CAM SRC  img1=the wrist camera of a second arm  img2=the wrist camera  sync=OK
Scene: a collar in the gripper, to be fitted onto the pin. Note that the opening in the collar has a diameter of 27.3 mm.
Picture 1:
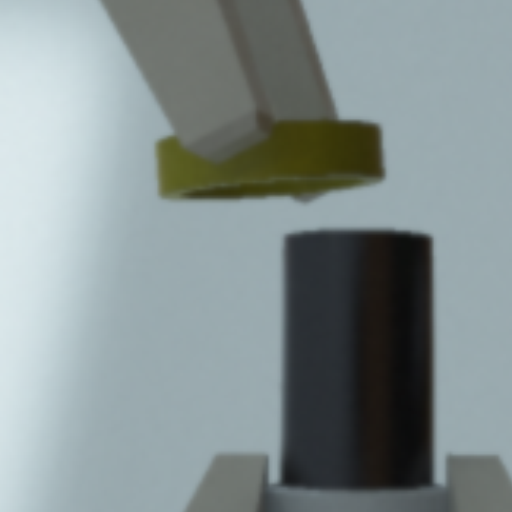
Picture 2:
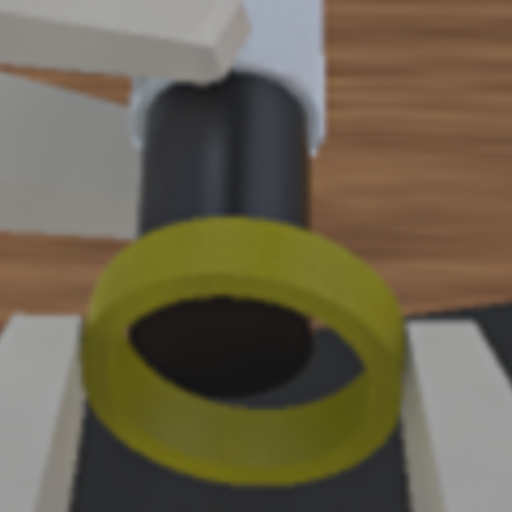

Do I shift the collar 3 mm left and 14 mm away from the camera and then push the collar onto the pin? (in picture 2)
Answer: Not yet. Swing the collar's tail end 6° right and 3° away from the camera, pivoting on its leading end. Then make that move, and guide it straight on.
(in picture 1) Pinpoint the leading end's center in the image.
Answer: x=272, y=189
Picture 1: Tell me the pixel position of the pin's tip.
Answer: x=357, y=238
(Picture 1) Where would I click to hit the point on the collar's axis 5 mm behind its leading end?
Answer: x=270, y=155
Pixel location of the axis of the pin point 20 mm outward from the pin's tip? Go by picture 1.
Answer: x=358, y=100
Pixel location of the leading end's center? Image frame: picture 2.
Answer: x=247, y=327
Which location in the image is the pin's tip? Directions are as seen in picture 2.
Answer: x=220, y=344
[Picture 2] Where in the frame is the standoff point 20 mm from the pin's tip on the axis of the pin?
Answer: x=215, y=497
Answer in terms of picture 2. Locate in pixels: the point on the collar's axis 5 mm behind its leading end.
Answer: x=242, y=364
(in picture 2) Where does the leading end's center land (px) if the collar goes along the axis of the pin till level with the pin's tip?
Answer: x=248, y=267
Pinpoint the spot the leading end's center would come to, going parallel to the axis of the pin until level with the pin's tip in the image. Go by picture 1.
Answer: x=272, y=243
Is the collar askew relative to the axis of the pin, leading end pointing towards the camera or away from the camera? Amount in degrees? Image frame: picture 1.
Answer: 4° away
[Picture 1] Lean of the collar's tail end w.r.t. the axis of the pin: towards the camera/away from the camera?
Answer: towards
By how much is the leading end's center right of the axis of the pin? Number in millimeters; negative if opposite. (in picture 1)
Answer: -12
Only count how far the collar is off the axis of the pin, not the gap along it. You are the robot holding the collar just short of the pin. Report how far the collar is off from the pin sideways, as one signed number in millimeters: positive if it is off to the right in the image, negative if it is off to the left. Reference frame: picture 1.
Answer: -12 mm
